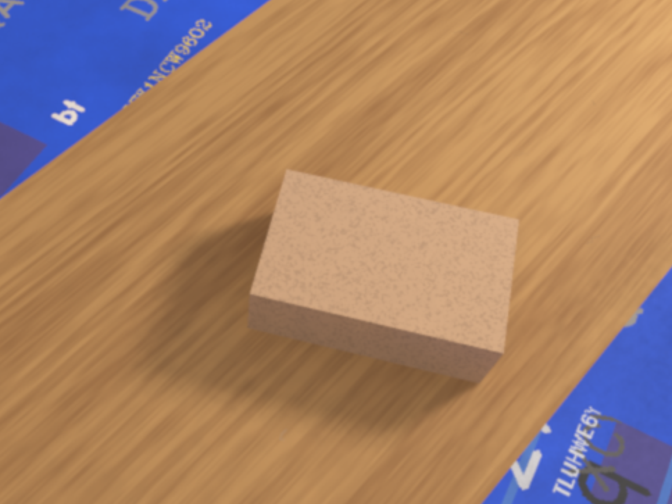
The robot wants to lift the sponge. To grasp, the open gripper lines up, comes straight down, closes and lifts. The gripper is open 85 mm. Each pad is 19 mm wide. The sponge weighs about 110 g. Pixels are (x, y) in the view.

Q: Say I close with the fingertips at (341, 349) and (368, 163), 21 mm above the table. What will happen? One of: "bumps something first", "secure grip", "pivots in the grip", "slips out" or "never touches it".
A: secure grip
